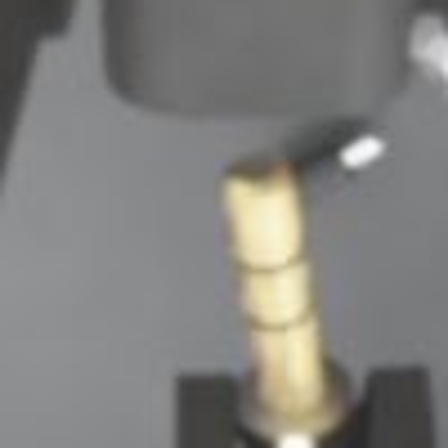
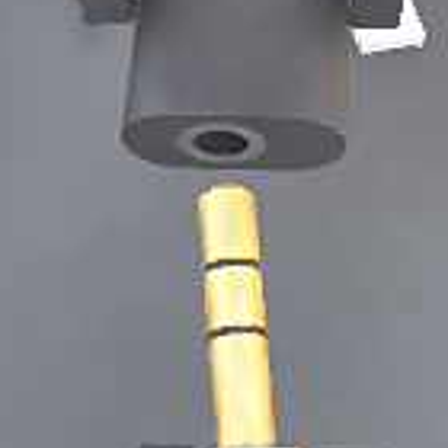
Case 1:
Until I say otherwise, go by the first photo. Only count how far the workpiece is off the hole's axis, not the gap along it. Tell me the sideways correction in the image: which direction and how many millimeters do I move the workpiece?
Left, 1 mm
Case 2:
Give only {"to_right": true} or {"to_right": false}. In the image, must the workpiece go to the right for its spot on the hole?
{"to_right": false}
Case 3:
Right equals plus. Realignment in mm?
-1 mm
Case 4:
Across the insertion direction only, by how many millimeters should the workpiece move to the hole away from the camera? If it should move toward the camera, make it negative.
+4 mm
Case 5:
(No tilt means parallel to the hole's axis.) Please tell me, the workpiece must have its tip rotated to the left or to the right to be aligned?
To the right.
